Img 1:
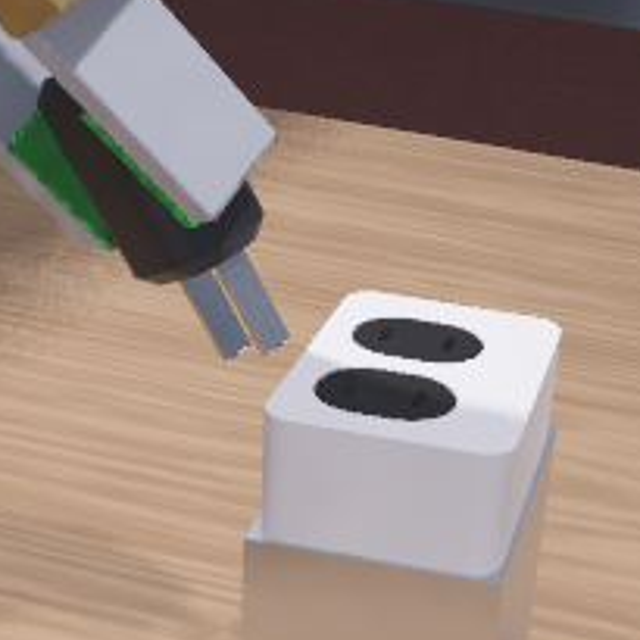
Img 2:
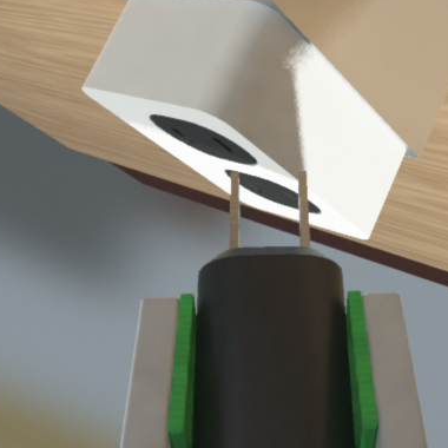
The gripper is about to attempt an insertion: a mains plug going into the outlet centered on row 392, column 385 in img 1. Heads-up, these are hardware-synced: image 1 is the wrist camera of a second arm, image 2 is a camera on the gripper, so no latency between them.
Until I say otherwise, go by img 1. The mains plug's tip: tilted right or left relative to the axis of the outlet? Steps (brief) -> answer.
Tip at [257, 350]
20 mm back along its center line: [203, 252]
If it were straight, that would be at [261, 244]
The difference has a component of 58.6 px left
At about 5.77 px/mm, that's 58.6 / 5.77 = 10.2 mm
Its rear end leans asin(10.2 / 20) = 31° that way, so its tip points right
=> right

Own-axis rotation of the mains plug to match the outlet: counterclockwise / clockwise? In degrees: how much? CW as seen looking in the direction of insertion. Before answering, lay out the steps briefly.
Across its tip, its midline runs from [245, 359] to [269, 341]
Matched to the outlet, that would run from [252, 357] to [262, 344]
So it's rolled about 32° clockwise
=> 32° counterclockwise

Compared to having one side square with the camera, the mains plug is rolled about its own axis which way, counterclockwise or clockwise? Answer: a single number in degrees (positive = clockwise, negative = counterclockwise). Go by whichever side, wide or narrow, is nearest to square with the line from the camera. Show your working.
Across its tip, its midline runs from [245, 359] to [269, 341]
Square to the camera, that would run from [241, 359] to [272, 342]
So it's rolled about 32° counterclockwise
=> -32

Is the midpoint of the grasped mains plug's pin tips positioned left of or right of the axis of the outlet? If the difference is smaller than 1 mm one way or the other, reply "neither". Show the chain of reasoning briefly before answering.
Tip at [257, 350], outlet at [385, 392]
Gap along the axis ≈ 5.1 mm
Pushed straight in, it lands at [256, 376]
Its miss has a component of 130.0 px left
Scale that way ≈ 5.54 px/mm
Offset = 130.0 / 5.54 = 23.5 mm
=> left

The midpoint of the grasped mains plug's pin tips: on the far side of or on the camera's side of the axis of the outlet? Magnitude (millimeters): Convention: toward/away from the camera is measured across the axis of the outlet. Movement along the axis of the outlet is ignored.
3.6 mm to the far side

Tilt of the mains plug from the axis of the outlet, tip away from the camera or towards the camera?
towards
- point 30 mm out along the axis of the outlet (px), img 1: [398, 233]
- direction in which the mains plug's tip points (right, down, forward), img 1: [0.44, 0.82, 0.36]
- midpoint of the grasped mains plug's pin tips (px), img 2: [268, 178]
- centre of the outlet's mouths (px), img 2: [203, 140]
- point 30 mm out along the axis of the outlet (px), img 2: [140, 269]
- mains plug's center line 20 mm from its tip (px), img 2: [270, 275]
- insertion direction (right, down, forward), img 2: [0.41, -0.89, 0.22]
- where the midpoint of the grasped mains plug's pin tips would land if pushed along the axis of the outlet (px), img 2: [279, 155]

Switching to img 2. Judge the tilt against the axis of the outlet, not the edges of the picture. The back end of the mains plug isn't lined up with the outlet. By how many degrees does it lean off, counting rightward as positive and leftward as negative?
+21°

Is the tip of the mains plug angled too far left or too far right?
Too far left
